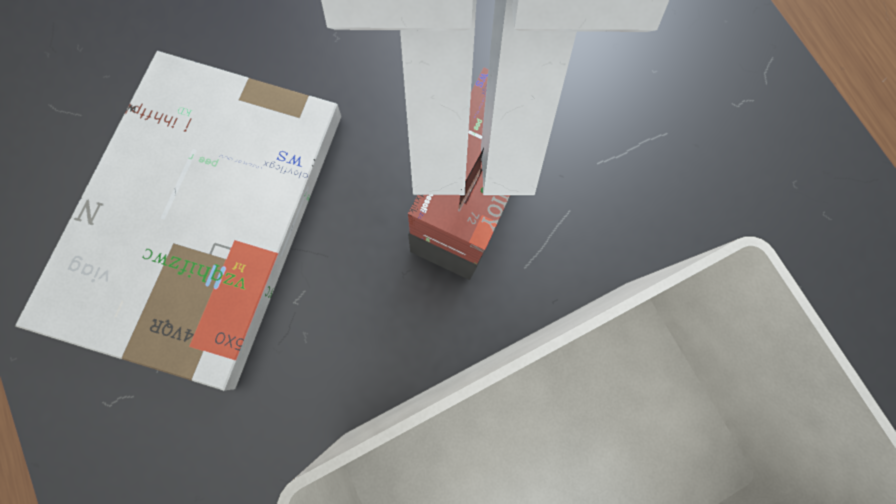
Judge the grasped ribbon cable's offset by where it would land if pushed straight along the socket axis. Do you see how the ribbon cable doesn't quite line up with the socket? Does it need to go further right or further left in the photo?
It needs to go further right.
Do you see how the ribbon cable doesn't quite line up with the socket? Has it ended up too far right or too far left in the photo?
It's ended up too far left.
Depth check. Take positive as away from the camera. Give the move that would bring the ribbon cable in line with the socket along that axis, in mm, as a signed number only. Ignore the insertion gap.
+5
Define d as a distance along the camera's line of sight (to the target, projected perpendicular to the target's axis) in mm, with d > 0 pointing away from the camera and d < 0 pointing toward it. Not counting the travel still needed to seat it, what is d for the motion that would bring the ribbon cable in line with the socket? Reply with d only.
5
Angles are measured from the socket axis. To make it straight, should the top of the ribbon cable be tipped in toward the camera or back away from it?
It should be tipped 7.9 degrees back away from the camera.
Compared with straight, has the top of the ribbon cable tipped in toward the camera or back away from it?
It has tipped 7.9 degrees in toward the camera.
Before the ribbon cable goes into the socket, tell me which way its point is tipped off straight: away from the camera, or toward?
Away
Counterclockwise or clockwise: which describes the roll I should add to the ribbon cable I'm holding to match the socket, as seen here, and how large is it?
Counterclockwise, 2.9°.
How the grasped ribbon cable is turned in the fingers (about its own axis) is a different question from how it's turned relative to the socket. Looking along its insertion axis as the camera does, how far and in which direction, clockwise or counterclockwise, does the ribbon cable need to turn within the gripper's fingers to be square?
It needs to turn 28.3° counterclockwise in the fingers.
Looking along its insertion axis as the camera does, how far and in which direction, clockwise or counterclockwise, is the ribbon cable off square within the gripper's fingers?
It's 28.3° clockwise off square in the fingers.
